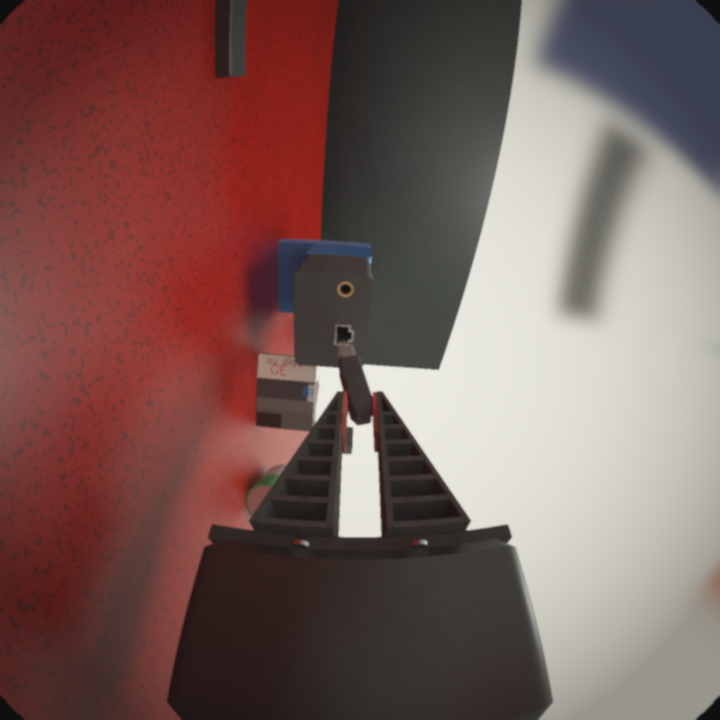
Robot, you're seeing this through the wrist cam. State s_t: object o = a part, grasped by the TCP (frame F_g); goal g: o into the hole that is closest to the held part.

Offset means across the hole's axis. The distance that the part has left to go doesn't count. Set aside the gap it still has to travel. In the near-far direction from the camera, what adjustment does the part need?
Move it nearer the camera.
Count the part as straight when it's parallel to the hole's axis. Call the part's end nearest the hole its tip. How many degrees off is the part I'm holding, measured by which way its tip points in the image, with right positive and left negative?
-14.3°
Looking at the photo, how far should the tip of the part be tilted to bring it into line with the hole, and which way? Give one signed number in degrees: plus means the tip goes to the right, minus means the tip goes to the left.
14.3°
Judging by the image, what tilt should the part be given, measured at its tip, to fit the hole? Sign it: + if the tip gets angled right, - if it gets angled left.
14.3°
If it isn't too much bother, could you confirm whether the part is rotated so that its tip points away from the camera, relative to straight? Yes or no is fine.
No
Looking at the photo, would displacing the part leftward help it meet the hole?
Yes
